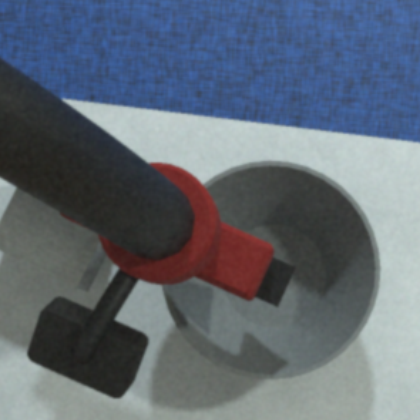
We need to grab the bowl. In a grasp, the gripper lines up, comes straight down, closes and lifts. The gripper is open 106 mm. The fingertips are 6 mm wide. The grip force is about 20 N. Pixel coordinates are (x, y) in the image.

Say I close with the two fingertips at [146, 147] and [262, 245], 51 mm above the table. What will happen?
It swings in the fingers, since they grip too far from its center of mass.
